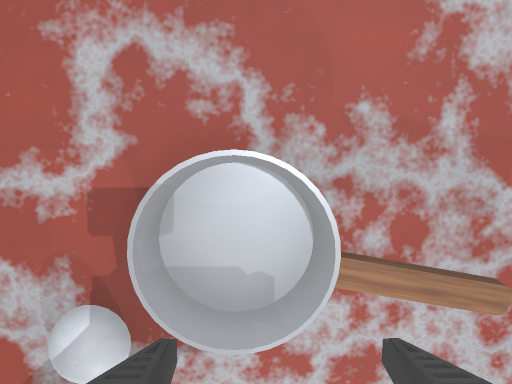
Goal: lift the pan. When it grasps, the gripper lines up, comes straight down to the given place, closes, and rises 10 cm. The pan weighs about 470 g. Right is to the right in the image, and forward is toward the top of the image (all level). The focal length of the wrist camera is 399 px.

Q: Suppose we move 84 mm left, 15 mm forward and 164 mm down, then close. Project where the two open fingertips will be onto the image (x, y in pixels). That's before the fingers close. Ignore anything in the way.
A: (101, 204) and (193, 205)

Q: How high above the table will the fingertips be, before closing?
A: 10 mm

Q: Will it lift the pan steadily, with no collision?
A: No.

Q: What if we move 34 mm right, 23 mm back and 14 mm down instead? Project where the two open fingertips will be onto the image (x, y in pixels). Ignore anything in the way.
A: (278, 383) and (457, 383)

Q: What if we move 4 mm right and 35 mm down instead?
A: (201, 302) and (363, 302)
